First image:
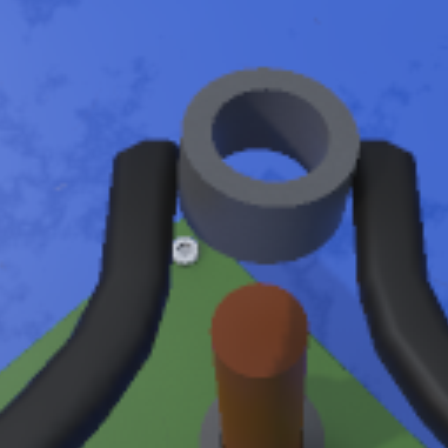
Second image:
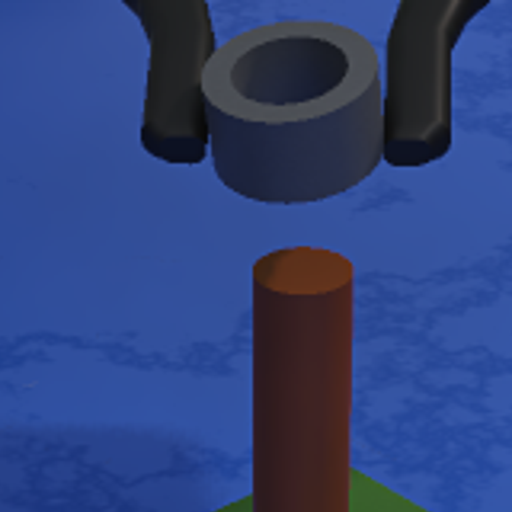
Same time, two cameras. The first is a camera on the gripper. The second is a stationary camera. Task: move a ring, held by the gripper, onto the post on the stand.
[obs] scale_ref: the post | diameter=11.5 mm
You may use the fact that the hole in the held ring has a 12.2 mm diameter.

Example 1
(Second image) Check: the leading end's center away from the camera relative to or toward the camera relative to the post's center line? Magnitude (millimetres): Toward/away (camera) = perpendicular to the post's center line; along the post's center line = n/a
8.4 mm toward

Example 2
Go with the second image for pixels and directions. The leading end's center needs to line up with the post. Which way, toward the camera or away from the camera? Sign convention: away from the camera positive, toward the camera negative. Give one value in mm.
8.4

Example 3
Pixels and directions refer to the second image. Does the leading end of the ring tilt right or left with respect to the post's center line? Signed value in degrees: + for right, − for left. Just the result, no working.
6

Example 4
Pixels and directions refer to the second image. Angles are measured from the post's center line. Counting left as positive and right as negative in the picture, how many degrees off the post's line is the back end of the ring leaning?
6°

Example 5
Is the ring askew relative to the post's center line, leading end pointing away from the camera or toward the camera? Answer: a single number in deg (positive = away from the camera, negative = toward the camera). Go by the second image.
10

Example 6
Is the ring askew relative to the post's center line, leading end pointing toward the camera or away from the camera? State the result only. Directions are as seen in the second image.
Away
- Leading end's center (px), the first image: x=261, y=193
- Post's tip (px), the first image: x=259, y=329
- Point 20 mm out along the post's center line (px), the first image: x=258, y=259
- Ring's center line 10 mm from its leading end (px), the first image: x=270, y=135
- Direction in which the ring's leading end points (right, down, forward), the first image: [-0.10, 0.70, 0.71]
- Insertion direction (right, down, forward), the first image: [0.00, 0.56, 0.83]
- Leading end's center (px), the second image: x=299, y=153
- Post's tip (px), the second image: x=303, y=270
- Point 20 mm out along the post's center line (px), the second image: x=304, y=103
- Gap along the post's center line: 18.1 mm
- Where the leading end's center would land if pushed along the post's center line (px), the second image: x=297, y=306
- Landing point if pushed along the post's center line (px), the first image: x=262, y=261

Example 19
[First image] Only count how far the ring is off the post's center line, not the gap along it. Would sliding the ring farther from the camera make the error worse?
Yes

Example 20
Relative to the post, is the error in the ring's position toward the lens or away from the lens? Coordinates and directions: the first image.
Away from the lens

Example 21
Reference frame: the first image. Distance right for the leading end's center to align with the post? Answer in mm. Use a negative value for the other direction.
-0.5

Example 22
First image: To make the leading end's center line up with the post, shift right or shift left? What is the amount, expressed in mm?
0.5 mm left
